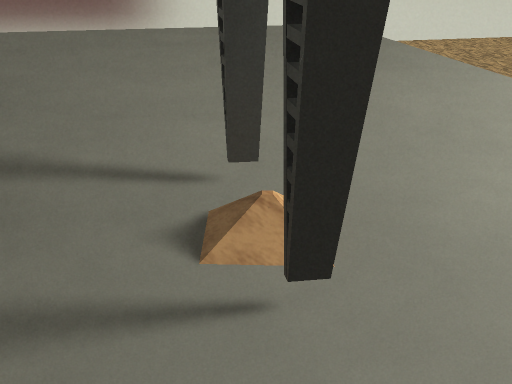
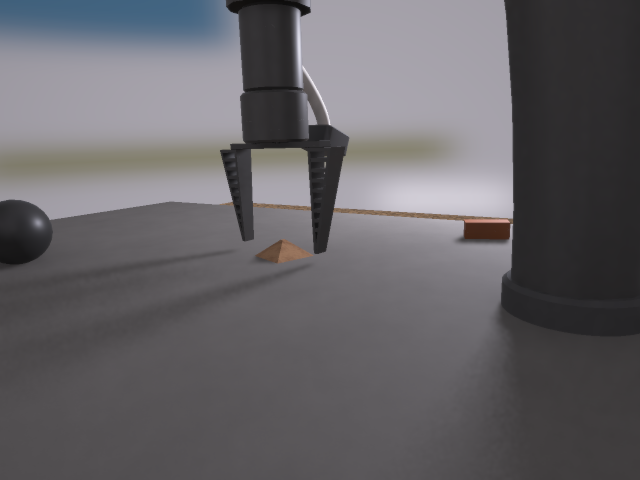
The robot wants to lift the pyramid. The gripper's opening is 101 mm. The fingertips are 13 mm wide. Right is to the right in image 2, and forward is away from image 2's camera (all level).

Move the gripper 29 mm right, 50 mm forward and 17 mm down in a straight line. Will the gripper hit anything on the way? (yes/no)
yes
